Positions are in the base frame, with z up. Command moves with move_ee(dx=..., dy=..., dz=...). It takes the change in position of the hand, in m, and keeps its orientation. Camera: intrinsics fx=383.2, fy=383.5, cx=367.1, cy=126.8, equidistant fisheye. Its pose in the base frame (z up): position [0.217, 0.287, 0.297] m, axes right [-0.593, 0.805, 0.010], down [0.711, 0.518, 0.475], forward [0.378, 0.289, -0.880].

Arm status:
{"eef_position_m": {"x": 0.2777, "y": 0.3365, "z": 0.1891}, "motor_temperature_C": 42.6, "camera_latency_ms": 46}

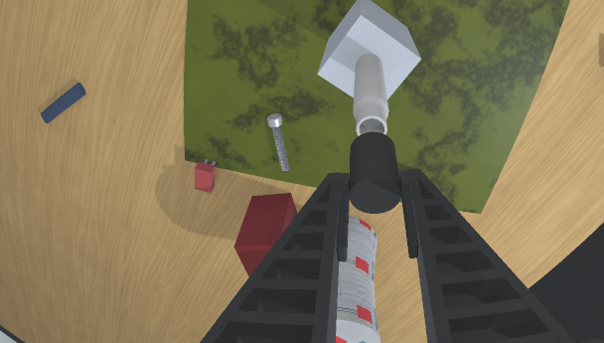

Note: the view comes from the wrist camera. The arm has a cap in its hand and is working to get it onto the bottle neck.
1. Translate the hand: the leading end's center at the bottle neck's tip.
move_ee(dx=-0.0016, dy=-0.0013, dz=-0.0123)
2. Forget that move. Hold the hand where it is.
move_ee(dx=0.0000, dy=0.0000, dz=0.0000)
